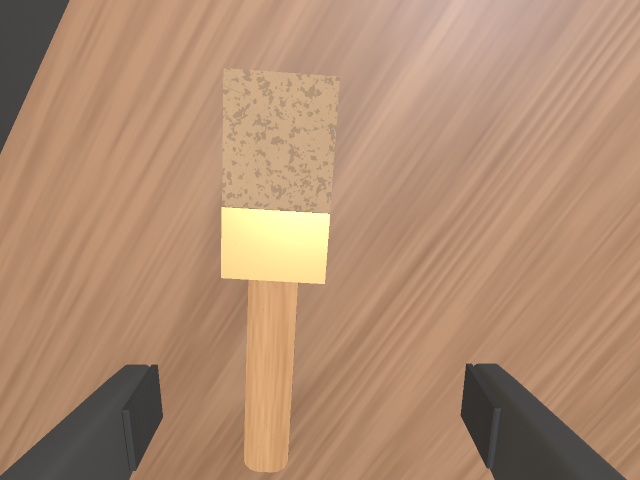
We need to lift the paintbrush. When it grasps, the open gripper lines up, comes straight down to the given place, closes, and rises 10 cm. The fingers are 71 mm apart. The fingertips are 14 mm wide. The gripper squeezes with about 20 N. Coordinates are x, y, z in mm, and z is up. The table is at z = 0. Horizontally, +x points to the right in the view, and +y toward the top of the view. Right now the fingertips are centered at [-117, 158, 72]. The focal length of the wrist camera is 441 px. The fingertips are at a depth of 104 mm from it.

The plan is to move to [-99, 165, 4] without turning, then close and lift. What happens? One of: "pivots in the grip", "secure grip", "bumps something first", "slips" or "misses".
bumps something first

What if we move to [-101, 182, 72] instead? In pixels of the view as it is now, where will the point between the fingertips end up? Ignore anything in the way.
[382, 294]

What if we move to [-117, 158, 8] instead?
[312, 288]
